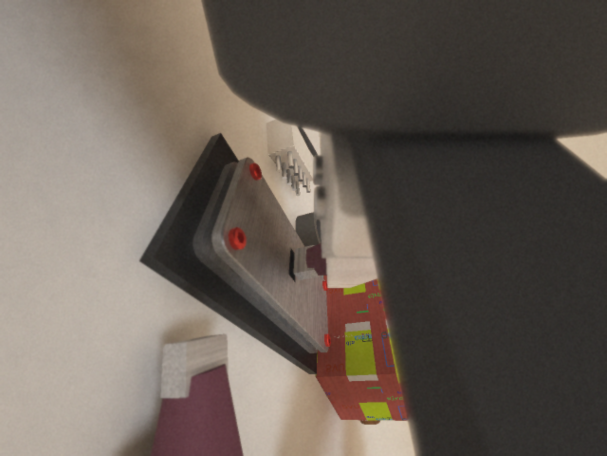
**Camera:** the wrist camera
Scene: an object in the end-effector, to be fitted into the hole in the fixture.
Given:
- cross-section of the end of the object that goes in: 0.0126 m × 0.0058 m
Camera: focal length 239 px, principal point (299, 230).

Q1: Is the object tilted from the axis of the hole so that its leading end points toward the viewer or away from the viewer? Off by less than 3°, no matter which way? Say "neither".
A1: neither
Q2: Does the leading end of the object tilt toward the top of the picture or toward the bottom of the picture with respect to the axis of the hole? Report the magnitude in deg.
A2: 0°
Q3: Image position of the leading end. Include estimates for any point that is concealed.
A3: (296, 264)
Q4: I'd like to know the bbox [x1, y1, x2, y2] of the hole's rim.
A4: [289, 248, 296, 281]
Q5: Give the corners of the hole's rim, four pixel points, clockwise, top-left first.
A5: (290, 248), (296, 256), (295, 281), (289, 273)
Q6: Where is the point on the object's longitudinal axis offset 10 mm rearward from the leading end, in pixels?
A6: (318, 260)
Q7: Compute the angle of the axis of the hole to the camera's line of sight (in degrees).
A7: 70
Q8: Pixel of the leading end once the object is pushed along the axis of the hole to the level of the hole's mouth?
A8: (292, 265)
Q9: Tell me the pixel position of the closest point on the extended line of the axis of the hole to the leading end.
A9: (296, 263)
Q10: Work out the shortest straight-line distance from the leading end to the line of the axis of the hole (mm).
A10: 0.3
